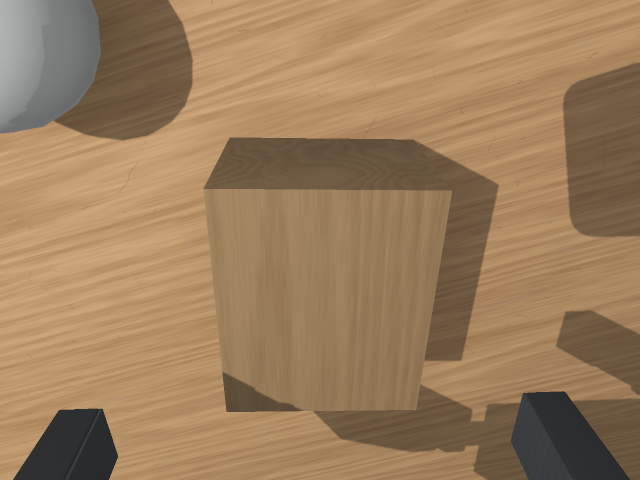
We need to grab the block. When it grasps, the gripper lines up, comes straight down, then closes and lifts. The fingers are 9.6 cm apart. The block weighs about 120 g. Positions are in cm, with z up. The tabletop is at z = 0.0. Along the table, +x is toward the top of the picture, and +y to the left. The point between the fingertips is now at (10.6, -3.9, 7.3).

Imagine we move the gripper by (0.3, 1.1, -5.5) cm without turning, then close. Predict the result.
It's held firmly, and lifts cleanly.
